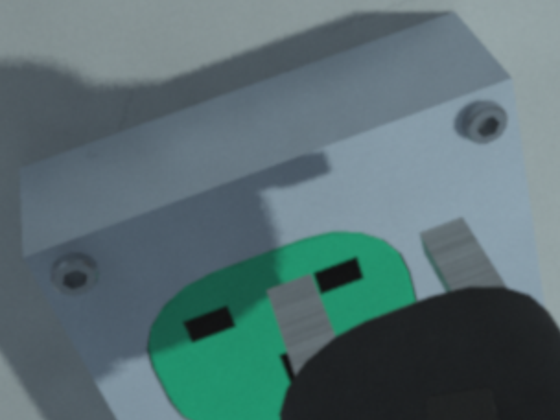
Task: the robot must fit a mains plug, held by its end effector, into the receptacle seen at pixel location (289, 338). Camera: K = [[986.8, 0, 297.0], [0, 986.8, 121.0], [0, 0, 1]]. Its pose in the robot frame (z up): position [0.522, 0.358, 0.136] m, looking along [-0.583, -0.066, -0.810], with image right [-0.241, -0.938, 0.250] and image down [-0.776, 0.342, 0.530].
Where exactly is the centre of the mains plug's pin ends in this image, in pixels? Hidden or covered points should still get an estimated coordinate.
x=380, y=307
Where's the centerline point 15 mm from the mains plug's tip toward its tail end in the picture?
x=417, y=386
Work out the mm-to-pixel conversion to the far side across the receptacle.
4.2
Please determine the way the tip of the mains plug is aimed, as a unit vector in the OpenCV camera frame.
[-0.25, -0.53, 0.81]
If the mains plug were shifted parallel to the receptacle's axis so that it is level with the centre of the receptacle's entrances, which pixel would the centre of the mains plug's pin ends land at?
x=345, y=232
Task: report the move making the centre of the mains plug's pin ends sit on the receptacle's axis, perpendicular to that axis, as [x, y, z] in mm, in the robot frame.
[-17.8, 14.0, 0.0]
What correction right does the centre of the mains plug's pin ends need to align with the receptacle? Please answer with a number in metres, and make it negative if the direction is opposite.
-0.0147
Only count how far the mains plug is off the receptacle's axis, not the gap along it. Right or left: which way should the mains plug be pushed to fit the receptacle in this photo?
It should be pushed to the left.
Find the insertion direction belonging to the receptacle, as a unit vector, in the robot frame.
[0.00, 0.00, -1.00]
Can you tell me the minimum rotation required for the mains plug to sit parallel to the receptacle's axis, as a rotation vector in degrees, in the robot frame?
[0, 0, 0]
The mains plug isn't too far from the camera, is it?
No, it isn't.
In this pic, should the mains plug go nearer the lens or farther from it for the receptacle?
Farther
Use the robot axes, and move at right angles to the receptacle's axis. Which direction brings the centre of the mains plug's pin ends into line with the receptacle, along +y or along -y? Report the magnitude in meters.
+y, 0.0140 m
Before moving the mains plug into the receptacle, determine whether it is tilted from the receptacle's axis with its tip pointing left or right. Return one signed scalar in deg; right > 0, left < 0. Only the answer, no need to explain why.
0.0
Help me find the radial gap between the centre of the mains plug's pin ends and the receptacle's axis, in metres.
0.0226 m
